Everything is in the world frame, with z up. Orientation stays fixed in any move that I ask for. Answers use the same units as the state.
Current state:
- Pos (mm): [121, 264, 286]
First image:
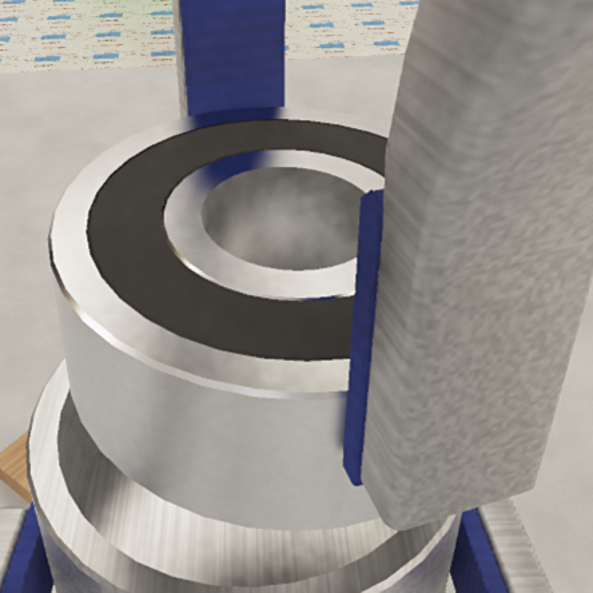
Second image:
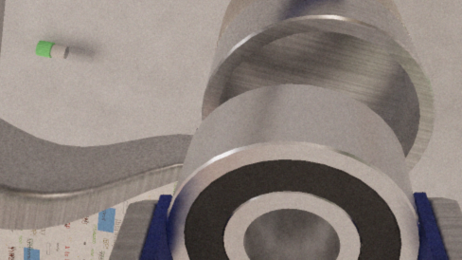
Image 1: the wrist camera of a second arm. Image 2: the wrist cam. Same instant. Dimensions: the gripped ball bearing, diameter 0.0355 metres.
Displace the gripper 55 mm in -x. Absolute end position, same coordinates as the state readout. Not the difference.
[66, 264, 286]
